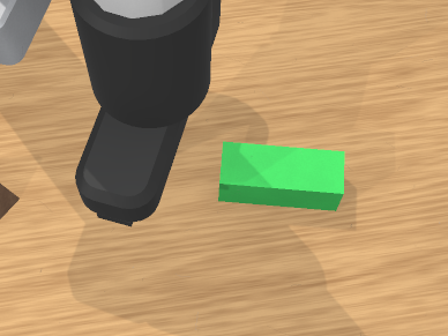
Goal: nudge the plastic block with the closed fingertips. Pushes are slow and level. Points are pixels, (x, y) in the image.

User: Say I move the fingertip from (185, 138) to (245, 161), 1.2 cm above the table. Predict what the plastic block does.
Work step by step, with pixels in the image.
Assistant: In the image, it goes mostly right.
The center of mass is at (280, 176).
The push's line passes through the center of mass.
Pushing right, through the center of mass, slides it with almost no turn.
Answer: It slides along with almost no turn.
